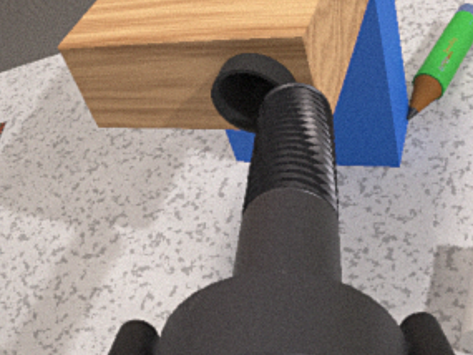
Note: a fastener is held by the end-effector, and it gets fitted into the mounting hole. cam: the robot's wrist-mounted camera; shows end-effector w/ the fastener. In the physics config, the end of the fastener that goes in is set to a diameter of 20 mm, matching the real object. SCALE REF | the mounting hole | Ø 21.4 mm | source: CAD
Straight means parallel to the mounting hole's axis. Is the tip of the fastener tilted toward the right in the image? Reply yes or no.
no
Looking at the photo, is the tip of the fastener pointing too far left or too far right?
It's pointing too far left.
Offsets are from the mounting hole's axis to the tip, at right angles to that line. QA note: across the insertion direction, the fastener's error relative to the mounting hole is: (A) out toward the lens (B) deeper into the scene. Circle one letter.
A
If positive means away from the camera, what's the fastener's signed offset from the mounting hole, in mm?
-7.9 mm
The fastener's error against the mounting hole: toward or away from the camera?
Toward
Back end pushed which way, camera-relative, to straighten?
Away from the camera.
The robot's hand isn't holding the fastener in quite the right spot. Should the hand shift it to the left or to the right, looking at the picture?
It should shift it to the left.
